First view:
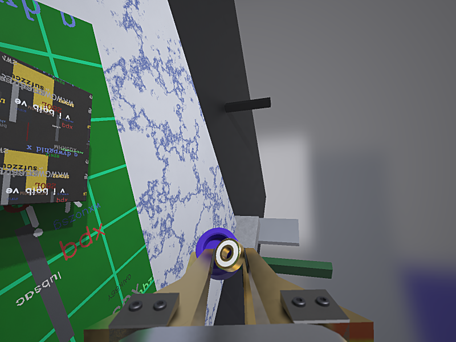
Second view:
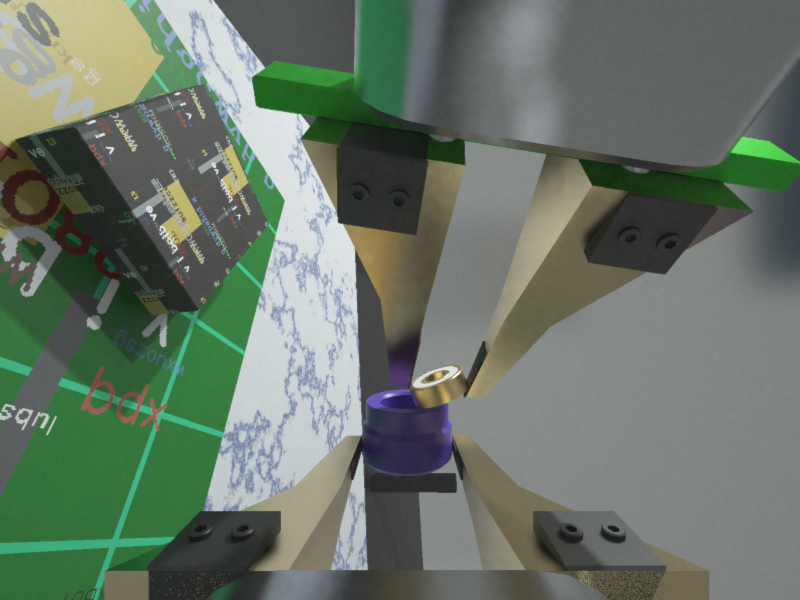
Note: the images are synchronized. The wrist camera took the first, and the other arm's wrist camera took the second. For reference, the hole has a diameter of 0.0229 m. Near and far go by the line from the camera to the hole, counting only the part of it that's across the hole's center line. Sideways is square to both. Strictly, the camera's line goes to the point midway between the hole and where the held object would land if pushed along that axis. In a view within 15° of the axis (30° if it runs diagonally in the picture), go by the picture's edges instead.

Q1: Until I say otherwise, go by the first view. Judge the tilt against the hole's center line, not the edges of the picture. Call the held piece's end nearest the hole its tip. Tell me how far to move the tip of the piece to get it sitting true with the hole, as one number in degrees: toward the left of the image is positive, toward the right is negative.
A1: 20°
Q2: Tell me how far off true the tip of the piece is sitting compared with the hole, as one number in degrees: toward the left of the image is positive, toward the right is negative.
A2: -20°
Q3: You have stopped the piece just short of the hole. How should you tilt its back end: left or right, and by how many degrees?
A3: Right, 20°
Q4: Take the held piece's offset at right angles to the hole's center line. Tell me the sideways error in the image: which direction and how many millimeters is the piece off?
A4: Right, 8.2 mm
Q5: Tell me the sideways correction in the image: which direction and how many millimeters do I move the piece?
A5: Left, 8.2 mm
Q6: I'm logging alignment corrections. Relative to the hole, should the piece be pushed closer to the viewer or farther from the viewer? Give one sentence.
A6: It should be pushed farther from the viewer.
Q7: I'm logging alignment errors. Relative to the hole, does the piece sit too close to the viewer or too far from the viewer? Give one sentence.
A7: It sits too close to the viewer.
